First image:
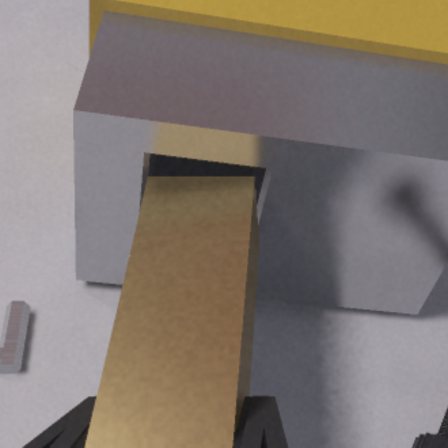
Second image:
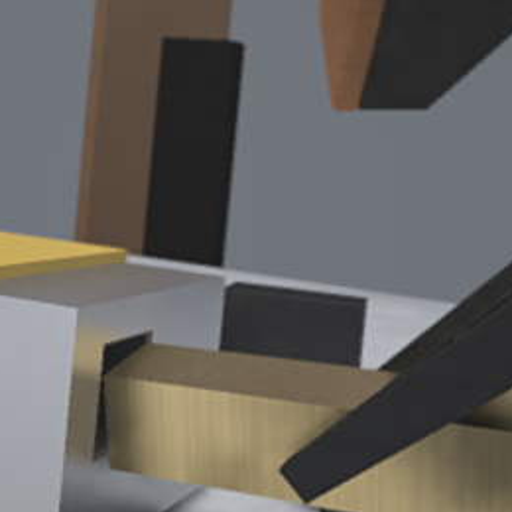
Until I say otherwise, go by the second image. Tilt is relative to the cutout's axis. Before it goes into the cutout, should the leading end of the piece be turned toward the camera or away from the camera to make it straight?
toward
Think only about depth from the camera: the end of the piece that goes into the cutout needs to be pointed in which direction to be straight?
Toward the camera
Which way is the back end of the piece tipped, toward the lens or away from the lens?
Toward the lens
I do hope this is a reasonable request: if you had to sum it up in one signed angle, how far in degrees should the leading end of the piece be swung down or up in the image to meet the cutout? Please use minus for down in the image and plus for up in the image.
+3°
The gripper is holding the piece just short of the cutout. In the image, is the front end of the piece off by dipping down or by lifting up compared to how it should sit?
down
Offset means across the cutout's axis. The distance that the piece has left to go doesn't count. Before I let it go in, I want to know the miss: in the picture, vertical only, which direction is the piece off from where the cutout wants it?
Down
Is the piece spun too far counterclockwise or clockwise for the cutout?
Counterclockwise
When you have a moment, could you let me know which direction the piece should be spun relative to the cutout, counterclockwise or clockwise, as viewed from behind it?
Clockwise
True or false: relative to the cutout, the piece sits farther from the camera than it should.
True
